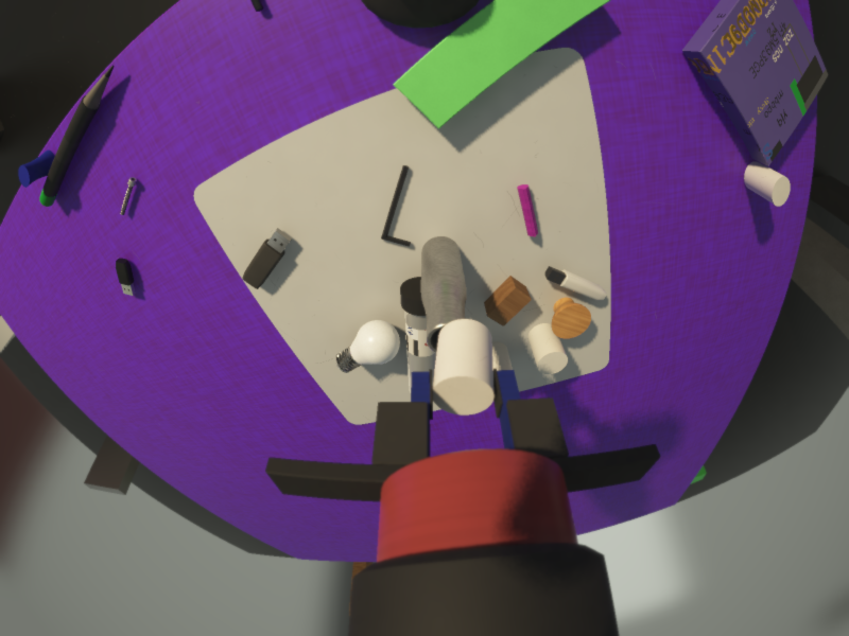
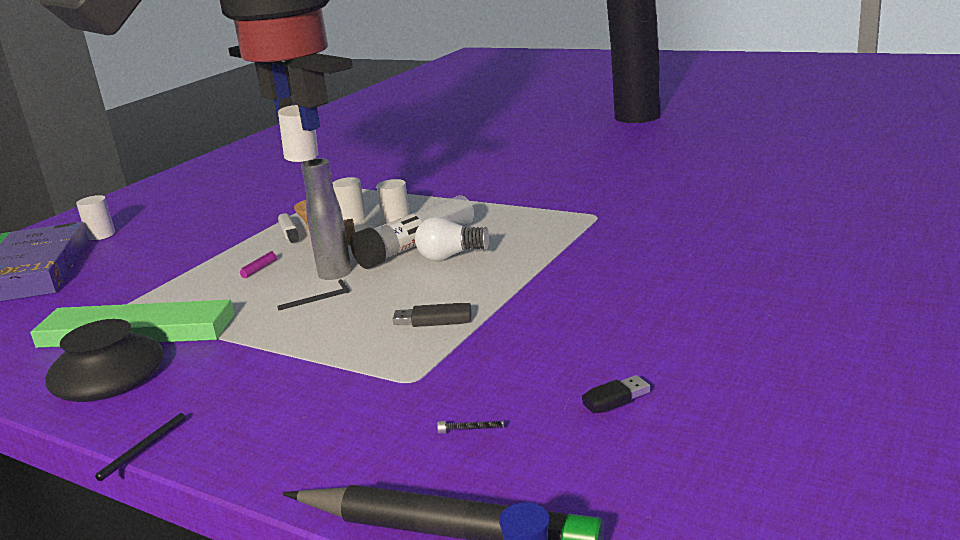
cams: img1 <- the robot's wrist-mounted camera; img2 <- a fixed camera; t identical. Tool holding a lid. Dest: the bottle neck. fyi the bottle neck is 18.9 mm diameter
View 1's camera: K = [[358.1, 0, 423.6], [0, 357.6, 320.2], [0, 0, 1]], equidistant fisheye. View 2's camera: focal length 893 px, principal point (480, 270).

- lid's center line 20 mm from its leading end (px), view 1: (463, 373)
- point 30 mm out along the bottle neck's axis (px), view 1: (451, 391)
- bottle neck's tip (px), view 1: (447, 340)
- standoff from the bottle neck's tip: 5.1 mm
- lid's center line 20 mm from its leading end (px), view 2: (297, 127)
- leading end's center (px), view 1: (465, 339)
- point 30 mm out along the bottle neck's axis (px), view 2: (306, 119)
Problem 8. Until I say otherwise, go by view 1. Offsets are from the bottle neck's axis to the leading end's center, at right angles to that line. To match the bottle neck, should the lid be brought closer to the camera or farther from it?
Farther
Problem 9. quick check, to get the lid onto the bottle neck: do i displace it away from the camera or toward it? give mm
away from the camera, 4.2 mm
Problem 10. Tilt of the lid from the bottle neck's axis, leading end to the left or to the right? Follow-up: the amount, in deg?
6° right
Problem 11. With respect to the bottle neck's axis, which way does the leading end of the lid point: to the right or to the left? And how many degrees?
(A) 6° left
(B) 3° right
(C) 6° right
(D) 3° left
C
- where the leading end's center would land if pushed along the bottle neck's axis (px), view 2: (302, 162)
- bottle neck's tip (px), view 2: (314, 162)
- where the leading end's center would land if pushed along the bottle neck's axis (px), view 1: (464, 331)
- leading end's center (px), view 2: (301, 155)
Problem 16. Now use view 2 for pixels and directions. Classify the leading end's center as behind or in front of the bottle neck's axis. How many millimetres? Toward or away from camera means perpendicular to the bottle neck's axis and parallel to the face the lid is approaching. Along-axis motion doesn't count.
4.0 mm behind
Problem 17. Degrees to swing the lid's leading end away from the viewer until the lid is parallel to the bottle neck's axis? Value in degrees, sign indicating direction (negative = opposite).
-5
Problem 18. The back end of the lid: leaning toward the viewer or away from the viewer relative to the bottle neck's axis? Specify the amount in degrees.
5° toward
